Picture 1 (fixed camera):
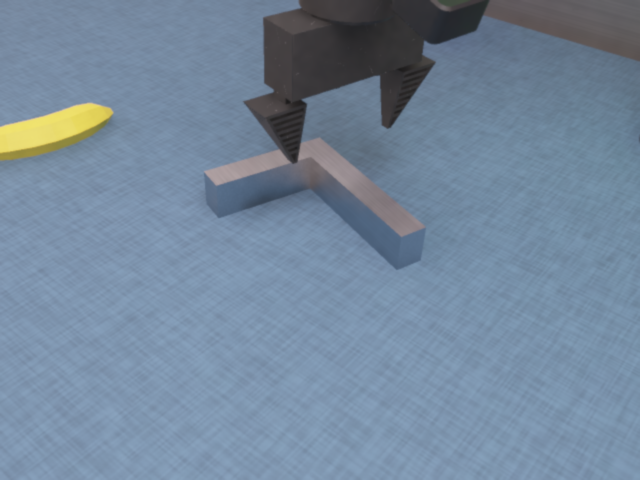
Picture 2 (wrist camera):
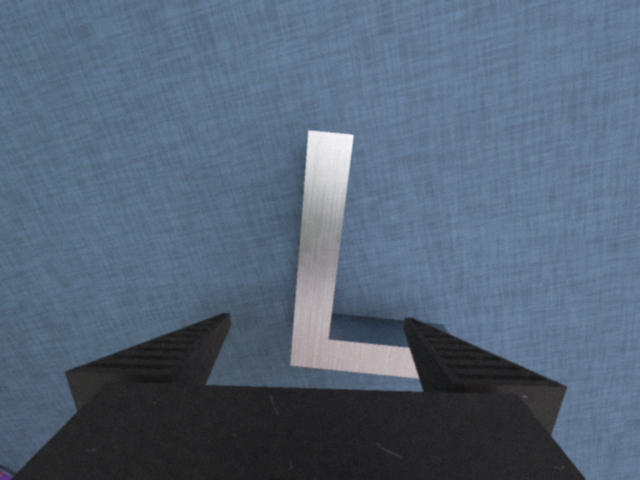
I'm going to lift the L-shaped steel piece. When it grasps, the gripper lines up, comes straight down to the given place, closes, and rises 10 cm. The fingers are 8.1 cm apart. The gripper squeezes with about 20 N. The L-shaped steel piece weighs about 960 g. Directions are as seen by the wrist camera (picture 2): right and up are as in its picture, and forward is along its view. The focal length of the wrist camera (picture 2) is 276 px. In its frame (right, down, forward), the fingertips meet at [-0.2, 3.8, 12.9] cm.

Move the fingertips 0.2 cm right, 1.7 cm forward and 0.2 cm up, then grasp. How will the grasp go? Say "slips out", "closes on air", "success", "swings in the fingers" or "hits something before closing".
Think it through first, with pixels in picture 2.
Open fingertips: [245, 306] and [399, 310]
Their height above the table: 3.5 cm
Way in: clear.
Between the pads: nothing. They close 0.7 cm short of it.
Answer: closes on air
